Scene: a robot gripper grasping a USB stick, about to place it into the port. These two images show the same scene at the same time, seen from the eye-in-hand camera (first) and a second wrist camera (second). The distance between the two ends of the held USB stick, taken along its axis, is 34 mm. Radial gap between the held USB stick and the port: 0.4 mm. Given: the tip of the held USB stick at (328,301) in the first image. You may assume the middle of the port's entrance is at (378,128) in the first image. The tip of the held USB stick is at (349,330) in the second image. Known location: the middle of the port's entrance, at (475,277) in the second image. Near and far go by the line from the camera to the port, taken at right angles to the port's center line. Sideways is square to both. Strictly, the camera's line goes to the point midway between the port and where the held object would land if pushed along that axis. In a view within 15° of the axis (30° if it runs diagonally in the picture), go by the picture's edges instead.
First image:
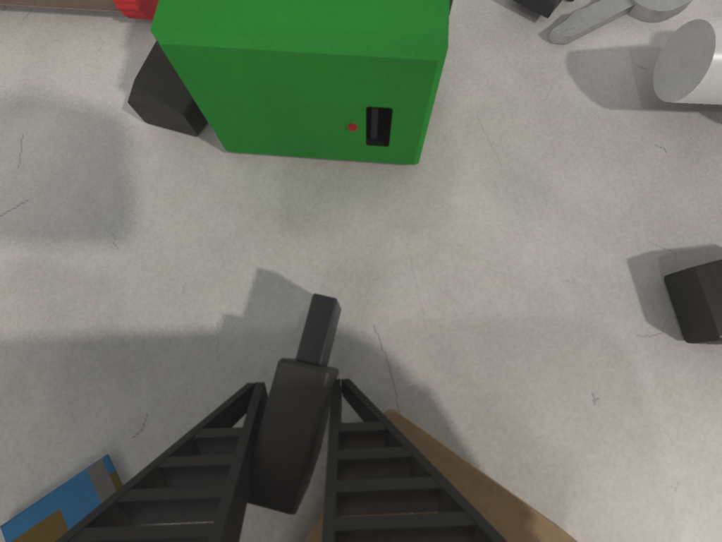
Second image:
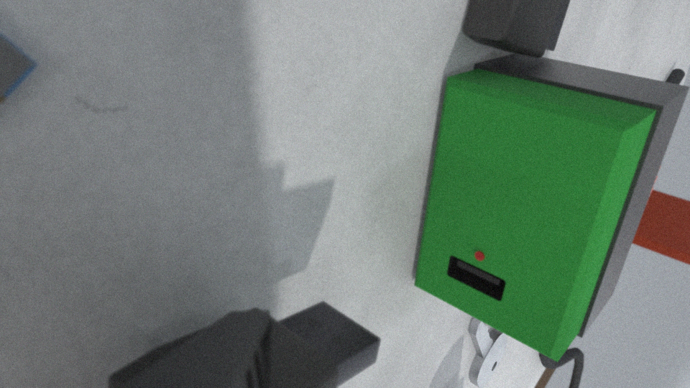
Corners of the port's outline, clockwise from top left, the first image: (365,106), (393,108), (388,146), (365,145)
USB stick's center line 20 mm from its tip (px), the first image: (301,408)
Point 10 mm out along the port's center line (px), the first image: (374,170)
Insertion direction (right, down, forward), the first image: [0.09, -0.96, 0.26]
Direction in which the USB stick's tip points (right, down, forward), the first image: [0.23, -0.95, 0.23]
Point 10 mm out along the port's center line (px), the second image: (449,298)
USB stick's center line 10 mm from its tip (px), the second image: (302,355)
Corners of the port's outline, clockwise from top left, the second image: (450,254), (506,280), (501,302), (446,275)
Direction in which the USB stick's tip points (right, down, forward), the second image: [0.66, -0.16, 0.74]
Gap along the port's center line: 3.7 cm
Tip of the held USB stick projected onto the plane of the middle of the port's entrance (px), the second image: (467,243)
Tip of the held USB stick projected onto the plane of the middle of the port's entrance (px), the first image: (347,134)
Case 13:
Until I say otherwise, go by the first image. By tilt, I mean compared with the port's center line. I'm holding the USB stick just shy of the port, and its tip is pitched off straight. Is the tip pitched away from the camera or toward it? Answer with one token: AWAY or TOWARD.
TOWARD
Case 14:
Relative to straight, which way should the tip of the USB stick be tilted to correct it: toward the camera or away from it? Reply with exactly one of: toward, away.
away
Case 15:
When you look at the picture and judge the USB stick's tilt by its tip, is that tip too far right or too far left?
The tip is too far right.
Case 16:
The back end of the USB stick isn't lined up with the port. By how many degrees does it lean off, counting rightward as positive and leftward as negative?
-8°
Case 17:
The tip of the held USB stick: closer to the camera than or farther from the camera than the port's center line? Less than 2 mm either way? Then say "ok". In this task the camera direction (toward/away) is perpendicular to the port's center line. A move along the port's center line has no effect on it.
Farther
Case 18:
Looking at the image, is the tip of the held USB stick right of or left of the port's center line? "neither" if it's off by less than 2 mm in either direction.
Left
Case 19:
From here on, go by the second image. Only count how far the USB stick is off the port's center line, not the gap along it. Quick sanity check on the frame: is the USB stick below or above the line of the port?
Above
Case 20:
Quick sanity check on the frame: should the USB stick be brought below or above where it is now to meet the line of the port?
Below
